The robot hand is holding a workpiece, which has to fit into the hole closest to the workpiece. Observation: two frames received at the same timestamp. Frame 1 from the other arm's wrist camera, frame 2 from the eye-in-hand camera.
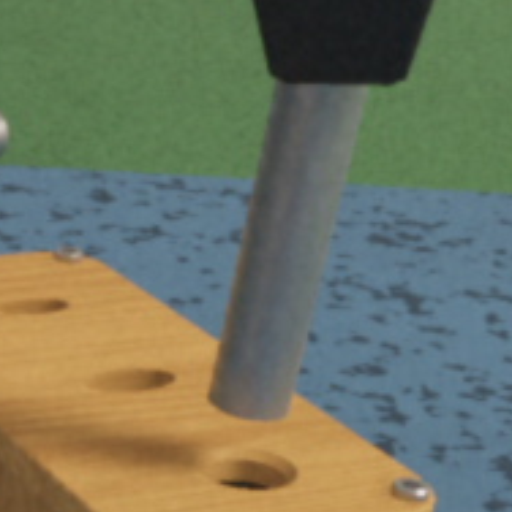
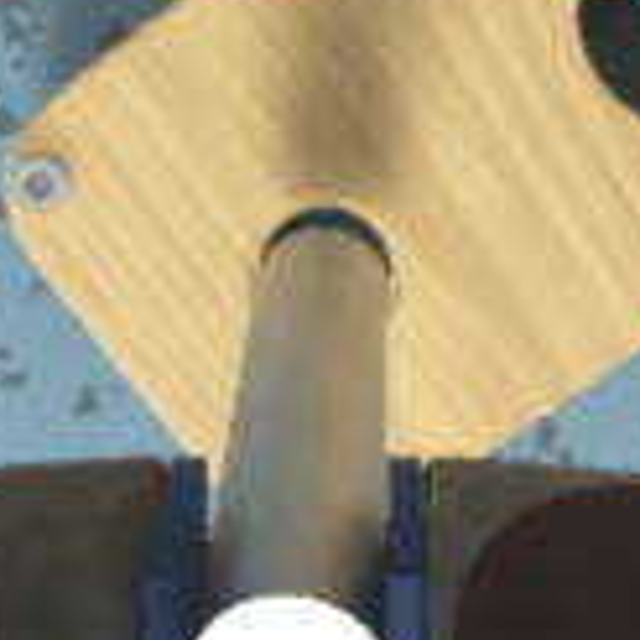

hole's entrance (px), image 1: (246, 467)
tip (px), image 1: (247, 404)
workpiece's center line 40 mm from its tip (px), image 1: (312, 122)
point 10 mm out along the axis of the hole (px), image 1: (254, 403)
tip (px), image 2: (321, 292)
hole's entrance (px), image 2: (324, 274)
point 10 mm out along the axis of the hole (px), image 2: (321, 304)
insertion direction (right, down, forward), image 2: [-0.13, -0.39, 0.91]
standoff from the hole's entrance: 9.7 mm
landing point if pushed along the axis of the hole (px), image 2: (325, 264)
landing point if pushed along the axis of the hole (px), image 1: (239, 466)
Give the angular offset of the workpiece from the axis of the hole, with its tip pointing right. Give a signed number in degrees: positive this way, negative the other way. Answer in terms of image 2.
0
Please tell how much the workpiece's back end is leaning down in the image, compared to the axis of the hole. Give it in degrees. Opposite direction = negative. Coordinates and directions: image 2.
5
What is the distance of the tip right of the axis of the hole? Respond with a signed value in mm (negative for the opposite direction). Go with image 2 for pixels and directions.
0.1
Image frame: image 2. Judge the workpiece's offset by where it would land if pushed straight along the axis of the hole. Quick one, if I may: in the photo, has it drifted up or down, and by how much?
Up, 1.0 mm
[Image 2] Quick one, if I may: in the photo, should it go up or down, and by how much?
Down, 1.0 mm
